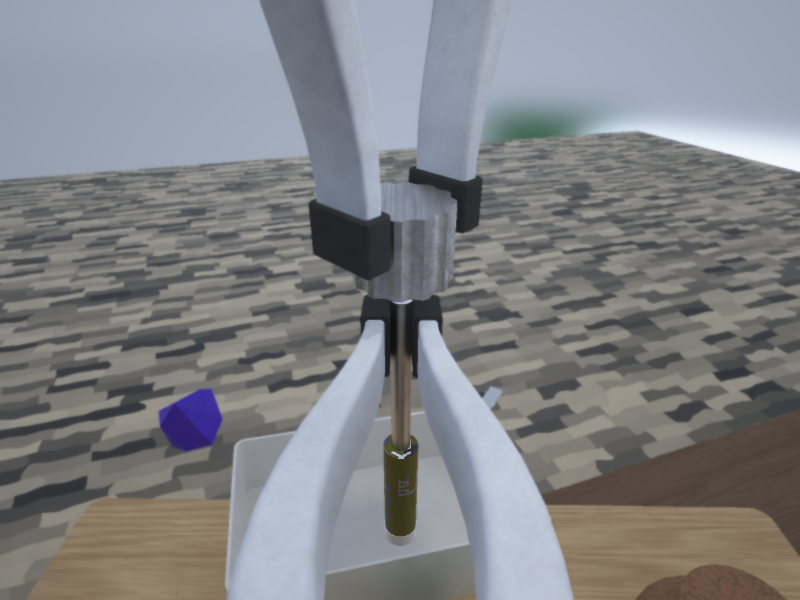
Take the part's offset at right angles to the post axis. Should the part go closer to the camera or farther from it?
Farther
